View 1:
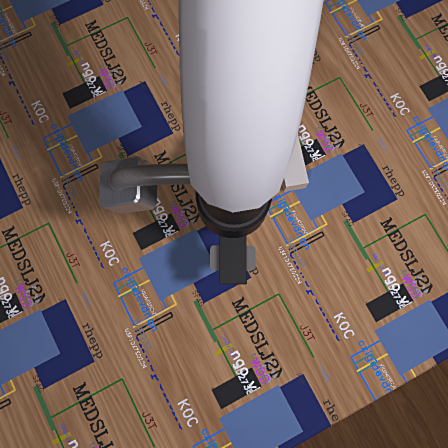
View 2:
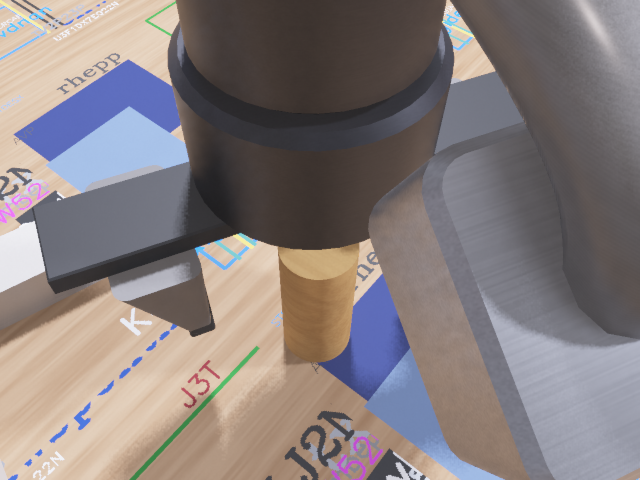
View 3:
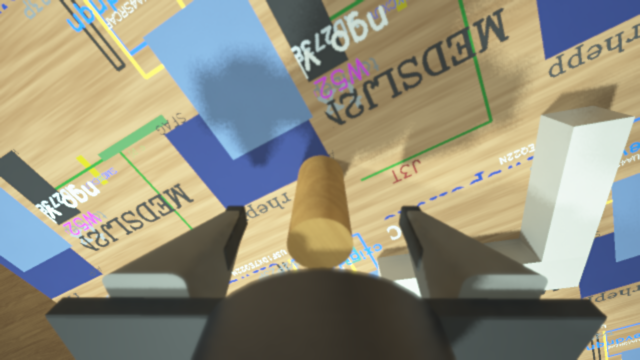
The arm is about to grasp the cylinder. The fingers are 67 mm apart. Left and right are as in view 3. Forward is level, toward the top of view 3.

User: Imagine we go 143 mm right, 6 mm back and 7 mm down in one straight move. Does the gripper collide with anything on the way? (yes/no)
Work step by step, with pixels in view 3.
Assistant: Path of the gripper's tip: [322, 215] to [628, 219]
Height above the table: 31 mm to 24 mm
After 21 mm, a finger hits the cylinder at [287, 246].
Answer: yes
